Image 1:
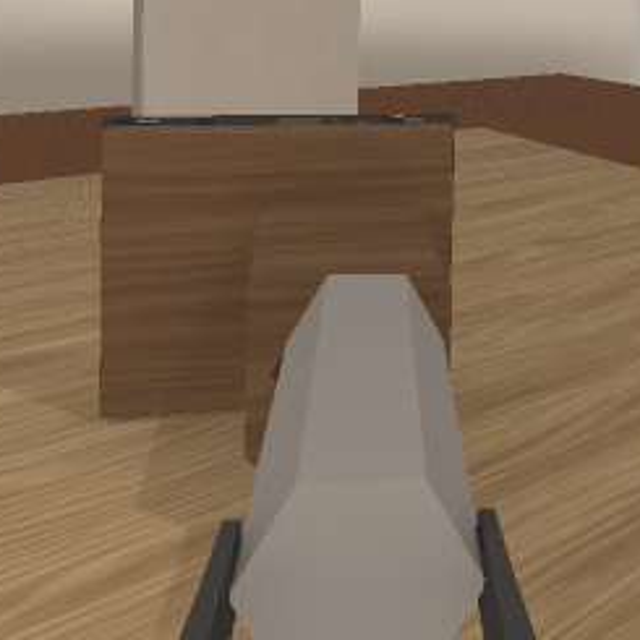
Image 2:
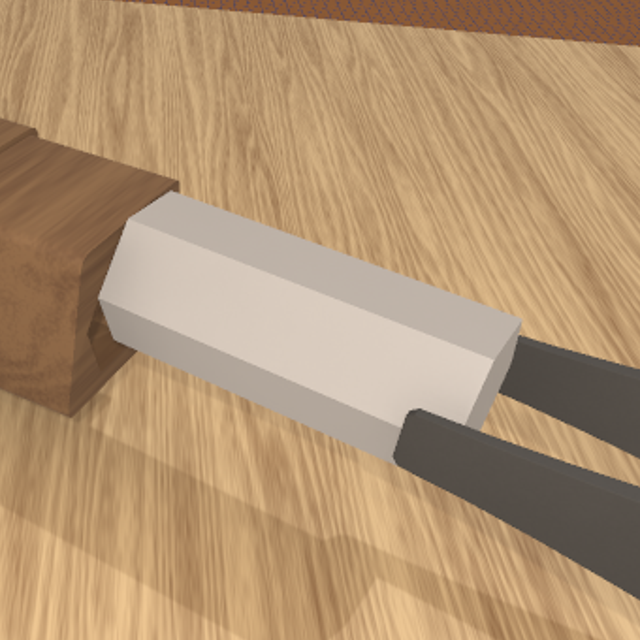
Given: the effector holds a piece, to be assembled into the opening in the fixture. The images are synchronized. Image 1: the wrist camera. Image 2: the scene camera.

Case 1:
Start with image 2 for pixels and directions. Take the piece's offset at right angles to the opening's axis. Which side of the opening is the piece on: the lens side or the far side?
the lens side

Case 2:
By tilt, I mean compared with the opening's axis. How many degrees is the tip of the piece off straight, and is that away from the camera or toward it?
4°, away from the camera

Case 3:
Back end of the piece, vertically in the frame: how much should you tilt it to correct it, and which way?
3°, up

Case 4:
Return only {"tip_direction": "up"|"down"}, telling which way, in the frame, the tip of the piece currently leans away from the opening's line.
{"tip_direction": "up"}

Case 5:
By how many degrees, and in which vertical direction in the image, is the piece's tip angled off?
3° up

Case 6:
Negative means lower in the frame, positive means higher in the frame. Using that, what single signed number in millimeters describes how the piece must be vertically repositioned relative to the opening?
-8.6 mm

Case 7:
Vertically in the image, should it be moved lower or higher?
Lower

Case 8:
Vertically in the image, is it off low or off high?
High
